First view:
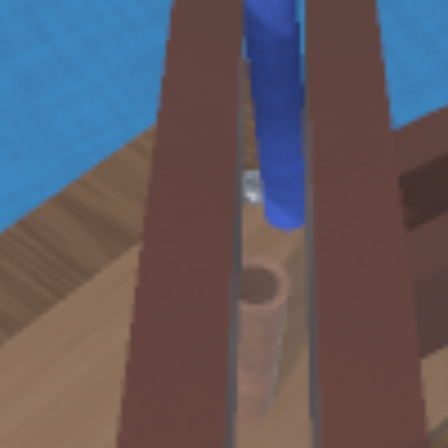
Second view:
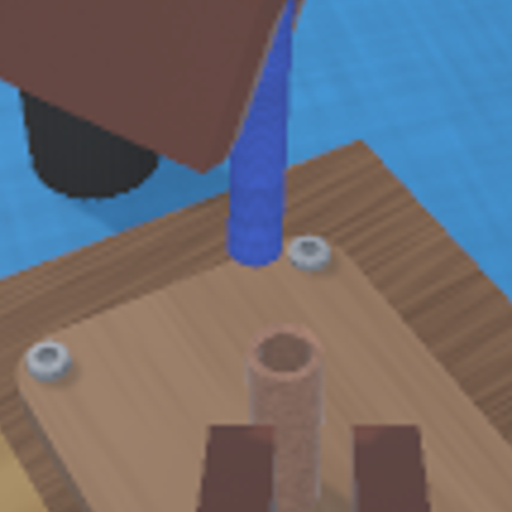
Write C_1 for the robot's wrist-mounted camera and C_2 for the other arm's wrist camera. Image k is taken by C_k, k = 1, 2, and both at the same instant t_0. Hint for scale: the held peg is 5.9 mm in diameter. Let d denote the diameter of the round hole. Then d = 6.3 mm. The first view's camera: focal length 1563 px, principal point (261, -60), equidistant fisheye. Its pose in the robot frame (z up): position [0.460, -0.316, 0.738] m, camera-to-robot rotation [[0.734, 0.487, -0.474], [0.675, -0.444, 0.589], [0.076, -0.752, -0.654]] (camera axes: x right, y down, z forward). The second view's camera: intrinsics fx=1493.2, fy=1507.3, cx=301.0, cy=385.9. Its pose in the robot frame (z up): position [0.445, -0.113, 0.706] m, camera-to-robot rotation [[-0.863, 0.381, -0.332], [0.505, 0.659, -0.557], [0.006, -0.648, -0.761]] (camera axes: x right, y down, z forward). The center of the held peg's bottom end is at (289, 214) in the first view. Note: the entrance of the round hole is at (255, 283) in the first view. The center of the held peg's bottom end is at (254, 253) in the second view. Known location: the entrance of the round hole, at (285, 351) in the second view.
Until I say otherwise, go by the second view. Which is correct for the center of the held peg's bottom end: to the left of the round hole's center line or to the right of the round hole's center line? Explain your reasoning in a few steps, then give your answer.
Tip at (254, 253), round hole at (285, 351)
Gap along the axis ≈ 18.2 mm
Pushed straight in, it lands at (257, 363)
Its miss has a component of 27.9 px to the left
Scale that way ≈ 8.33 px/mm
Offset = 27.9 / 8.33 = 3.3 mm
Answer: left

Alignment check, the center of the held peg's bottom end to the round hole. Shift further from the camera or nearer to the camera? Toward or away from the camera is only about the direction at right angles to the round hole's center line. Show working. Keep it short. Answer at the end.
The second view: tip at (254, 253), round hole at (285, 351)
The first view: tip at (289, 214), round hole at (255, 283)
Let g be the gap along the axis, d the offset away from the second view's camera, and s the offset to the right in the second view
s ≈ -3.3 mm
In the second view it looks 10.6 mm out along the axis: 0.67 g + 0.75 d + 0.01 s = 10.6
In the first view it looks 9.0 mm out along the axis: 0.6 g - 0.33 d + 0.73 s = 9.0
Solving: g = 18.0 mm, d = -1.9 mm
Answer: further

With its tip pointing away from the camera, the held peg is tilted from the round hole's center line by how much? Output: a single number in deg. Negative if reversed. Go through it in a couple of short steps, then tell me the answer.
If it were straight, the held peg would be seen about 45° from end-on
It's seen about 53° from end-on
Its top leans 53 - 45 = 8° further from the camera, so its tip points nearer to the camera
Answer: -8

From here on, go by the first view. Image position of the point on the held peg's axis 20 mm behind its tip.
(278, 103)

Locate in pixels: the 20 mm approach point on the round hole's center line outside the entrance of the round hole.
(267, 187)

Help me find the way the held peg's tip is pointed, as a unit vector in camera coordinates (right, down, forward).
[0.07, 0.75, 0.65]

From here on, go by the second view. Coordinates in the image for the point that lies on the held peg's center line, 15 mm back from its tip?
(258, 136)

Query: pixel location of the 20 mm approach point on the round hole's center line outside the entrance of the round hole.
(284, 229)

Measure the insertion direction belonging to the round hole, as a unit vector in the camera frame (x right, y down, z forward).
[-0.01, 0.65, 0.76]

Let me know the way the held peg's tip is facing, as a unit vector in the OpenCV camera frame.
[-0.05, 0.75, 0.66]

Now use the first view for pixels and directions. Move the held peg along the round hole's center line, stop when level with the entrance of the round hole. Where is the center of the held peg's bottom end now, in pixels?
(276, 300)

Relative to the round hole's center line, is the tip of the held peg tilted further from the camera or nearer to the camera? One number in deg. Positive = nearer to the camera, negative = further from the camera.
-1

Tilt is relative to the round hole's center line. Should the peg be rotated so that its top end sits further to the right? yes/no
yes

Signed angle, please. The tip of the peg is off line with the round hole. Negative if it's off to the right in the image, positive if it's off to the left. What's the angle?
-8°
